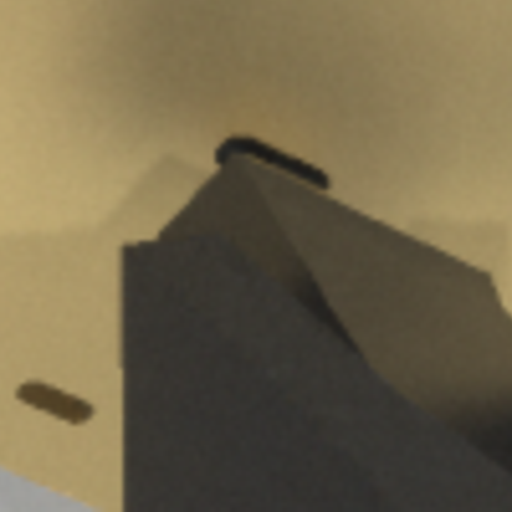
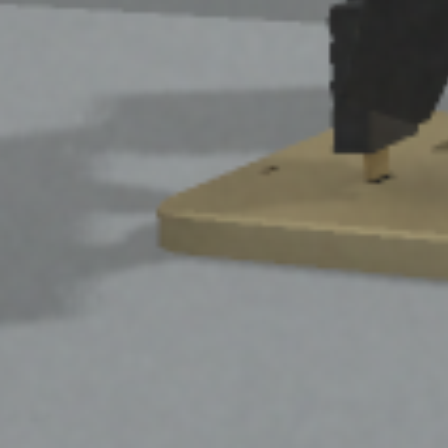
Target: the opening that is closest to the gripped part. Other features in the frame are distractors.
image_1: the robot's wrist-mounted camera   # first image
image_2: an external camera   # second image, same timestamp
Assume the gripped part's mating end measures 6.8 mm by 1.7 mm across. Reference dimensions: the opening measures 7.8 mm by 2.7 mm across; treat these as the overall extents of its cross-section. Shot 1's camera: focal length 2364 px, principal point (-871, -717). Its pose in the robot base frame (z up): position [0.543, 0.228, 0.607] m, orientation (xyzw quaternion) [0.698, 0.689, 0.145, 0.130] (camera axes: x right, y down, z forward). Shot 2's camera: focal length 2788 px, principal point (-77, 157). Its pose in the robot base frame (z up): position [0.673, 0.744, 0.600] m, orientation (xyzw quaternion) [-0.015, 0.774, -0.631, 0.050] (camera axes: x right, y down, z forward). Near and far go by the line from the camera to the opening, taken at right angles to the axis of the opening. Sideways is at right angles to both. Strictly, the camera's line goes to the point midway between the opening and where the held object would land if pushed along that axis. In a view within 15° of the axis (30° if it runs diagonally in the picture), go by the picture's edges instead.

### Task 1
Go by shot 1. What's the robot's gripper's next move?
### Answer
It's lined up and straight, so slide it straight in.

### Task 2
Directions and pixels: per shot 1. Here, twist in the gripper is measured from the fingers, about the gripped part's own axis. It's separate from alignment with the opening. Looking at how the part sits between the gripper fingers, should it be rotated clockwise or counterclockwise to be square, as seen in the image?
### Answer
Counterclockwise

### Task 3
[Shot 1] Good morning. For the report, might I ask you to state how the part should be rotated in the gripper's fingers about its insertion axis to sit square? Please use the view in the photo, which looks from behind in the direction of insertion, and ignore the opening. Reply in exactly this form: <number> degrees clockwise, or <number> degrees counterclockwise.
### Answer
30 degrees counterclockwise
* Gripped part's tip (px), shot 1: (276, 180)
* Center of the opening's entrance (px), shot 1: (272, 169)
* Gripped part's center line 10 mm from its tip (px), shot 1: (364, 319)
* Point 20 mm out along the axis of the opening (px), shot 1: (462, 463)
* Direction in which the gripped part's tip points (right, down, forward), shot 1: [-0.02, -0.39, 0.92]
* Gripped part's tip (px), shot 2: (377, 176)
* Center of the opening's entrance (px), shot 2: (379, 178)
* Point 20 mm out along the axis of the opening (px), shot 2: (376, 56)
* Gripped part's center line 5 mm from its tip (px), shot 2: (376, 146)
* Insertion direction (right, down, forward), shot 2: [0.06, 0.98, 0.20]
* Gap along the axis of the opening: 0.0004 m
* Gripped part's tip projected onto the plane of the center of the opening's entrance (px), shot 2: (377, 178)
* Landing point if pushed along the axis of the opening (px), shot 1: (272, 175)
